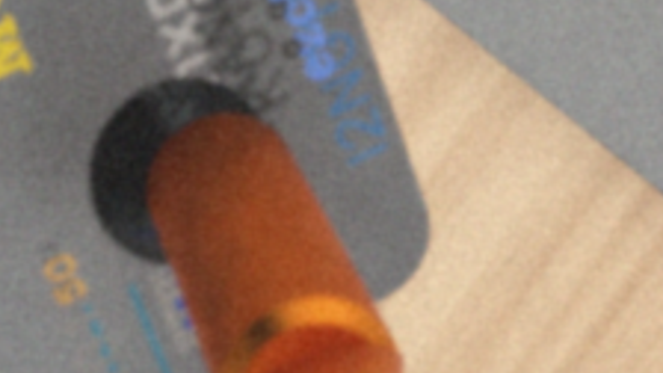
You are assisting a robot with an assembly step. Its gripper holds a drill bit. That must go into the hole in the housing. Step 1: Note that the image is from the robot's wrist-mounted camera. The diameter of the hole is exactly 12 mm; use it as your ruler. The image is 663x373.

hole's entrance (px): (181, 172)
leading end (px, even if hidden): (220, 182)
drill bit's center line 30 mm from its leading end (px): (299, 358)
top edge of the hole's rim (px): (185, 76)
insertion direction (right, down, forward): [-0.15, -0.39, 0.91]
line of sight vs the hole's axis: 20 deg
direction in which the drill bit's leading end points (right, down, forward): [-0.01, -0.47, 0.88]
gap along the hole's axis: 0.0007 m
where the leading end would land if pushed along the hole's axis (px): (216, 179)
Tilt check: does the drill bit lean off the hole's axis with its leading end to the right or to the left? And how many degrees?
right, 8 deg
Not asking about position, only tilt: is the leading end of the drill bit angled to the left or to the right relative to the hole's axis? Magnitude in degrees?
right, 8 deg
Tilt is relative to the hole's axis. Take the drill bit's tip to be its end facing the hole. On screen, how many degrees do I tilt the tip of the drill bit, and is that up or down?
5°, down
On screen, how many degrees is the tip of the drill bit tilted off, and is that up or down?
5°, up
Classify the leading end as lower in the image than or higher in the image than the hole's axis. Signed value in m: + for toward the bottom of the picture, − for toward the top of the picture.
0.0005
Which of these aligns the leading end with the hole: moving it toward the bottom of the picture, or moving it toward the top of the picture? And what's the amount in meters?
up, 0.0005 m
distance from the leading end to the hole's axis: 0.0024 m
